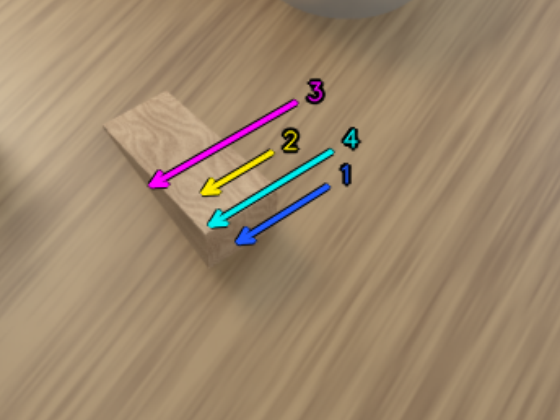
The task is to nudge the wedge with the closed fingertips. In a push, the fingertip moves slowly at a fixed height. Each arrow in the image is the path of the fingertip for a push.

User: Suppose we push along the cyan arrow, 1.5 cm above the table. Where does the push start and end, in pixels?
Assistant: From (330, 151) to (211, 224)

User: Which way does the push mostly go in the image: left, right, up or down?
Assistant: left

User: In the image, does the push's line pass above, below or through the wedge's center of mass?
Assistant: Below it

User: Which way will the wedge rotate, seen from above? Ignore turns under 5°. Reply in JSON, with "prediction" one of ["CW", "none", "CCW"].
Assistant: {"prediction": "CW"}
